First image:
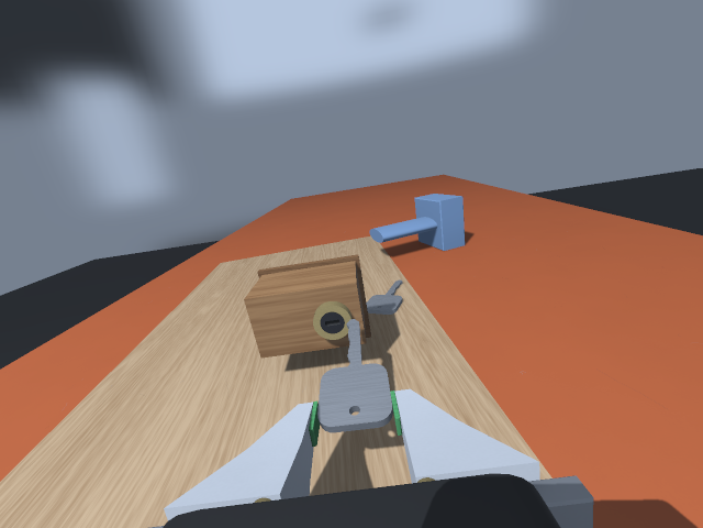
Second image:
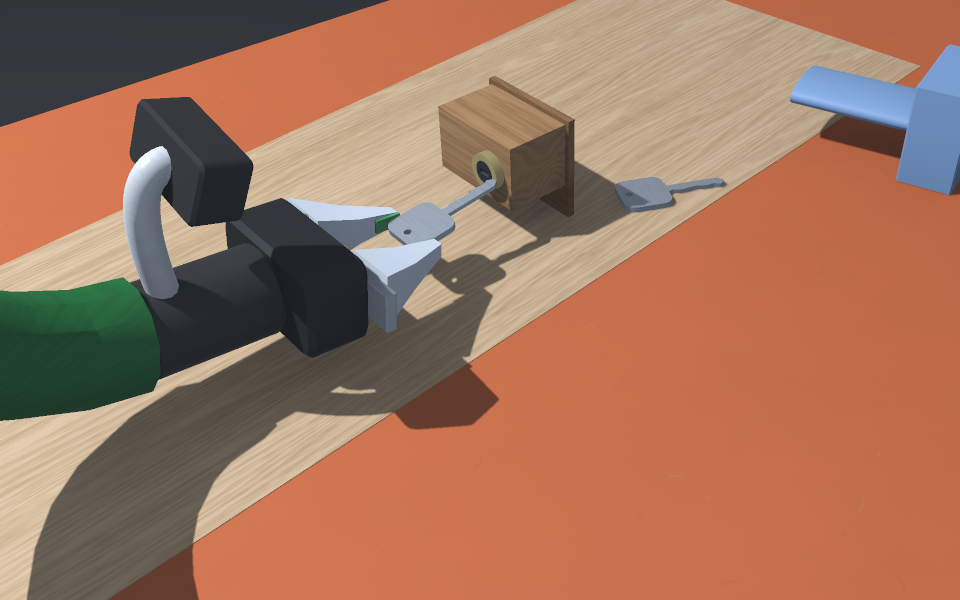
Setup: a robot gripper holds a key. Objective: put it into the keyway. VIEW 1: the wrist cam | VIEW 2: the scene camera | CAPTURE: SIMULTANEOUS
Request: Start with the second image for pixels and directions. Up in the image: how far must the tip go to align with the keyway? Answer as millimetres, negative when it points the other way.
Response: +6.6

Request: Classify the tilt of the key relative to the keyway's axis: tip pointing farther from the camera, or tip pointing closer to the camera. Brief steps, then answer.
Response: If it were straight, the key would be seen about 59° from end-on
It's seen about 65° from end-on
Its tail end leans 65 - 59 = 6° farther from the camera, so its tip points closer to the camera
Final answer: closer

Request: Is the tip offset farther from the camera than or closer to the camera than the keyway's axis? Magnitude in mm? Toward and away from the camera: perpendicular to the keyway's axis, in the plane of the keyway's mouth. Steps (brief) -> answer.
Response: The second image: tip at [495, 181], keyway at [484, 172]
The first image: tip at [352, 320], keyway at [332, 322]
Let g be the gap along the axis, d the offset away from the second image's camera, and s the offset downward in the second image
s ≈ 6.6 mm
In the second image it looks -3.3 mm out along the axis: 0.86 g + 0.51 d = -3.3
In the first image it looks 10.4 mm across the axis (right is positive): -0.59 d + 0.81 s = 10.4
Solving: g = 1.2 mm, d = -8.6 mm
Final answer: 8.6 mm closer
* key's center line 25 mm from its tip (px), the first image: [353, 354]
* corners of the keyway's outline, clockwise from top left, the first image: [324, 321], [339, 319], [340, 324], [325, 326]
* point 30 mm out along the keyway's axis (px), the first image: [328, 357]
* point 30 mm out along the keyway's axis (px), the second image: [437, 193]
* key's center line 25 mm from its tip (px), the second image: [456, 205]
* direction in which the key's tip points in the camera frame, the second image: [0.78, -0.51, 0.37]
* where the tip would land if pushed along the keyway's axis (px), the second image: [497, 180]
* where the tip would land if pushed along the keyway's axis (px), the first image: [352, 319]

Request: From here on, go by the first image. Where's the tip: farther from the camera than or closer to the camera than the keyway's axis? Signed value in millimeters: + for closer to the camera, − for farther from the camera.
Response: +2.4

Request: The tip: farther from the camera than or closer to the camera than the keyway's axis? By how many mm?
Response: 2.4 mm closer
